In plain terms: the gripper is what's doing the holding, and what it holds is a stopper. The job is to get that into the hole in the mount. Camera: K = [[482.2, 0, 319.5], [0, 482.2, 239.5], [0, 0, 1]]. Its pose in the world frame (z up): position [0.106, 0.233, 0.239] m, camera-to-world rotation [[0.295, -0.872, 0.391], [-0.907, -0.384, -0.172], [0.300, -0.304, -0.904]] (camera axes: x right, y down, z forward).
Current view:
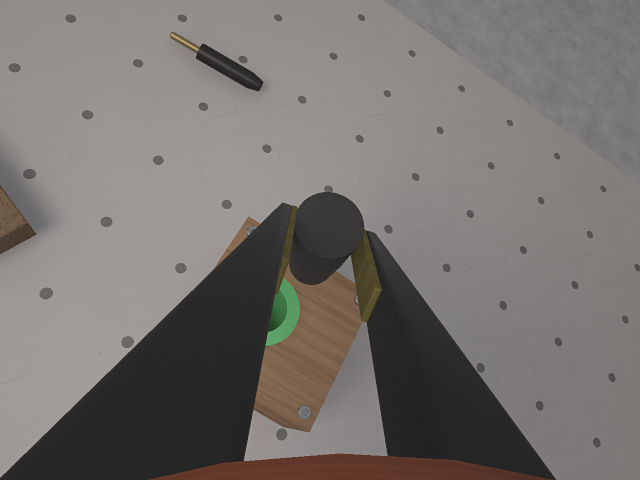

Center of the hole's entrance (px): (262, 307)
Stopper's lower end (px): (311, 263)
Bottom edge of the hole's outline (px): (261, 332)
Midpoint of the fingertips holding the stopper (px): (324, 230)
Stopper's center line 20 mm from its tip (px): (319, 246)
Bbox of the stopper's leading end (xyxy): [289, 242, 332, 284]
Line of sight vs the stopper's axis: 18 degrees
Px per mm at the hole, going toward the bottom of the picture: 2.4
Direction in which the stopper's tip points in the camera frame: [-0.15, 0.32, 0.94]
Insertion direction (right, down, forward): [-0.30, 0.30, 0.90]
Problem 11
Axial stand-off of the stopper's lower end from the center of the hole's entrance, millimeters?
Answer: Can't tell exactly when looking along the axis: roughly 20 to 41 mm. A look from the side would settle it.
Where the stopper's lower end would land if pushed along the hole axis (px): (291, 281)
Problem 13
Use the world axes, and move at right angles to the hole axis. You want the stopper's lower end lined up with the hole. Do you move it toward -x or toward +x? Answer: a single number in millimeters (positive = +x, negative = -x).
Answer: -15
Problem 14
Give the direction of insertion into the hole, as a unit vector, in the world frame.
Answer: [0.00, 0.00, -1.00]
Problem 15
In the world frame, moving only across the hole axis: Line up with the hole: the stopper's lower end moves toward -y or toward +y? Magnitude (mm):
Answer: 8 mm +y
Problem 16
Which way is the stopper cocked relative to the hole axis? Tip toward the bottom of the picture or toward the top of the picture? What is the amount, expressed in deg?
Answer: 0 degrees
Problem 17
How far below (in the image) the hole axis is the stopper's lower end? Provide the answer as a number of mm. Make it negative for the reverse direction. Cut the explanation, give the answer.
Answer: -12
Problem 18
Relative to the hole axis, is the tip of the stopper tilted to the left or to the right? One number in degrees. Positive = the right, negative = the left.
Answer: 9
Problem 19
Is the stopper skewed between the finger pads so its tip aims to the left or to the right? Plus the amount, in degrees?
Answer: 4 degrees right
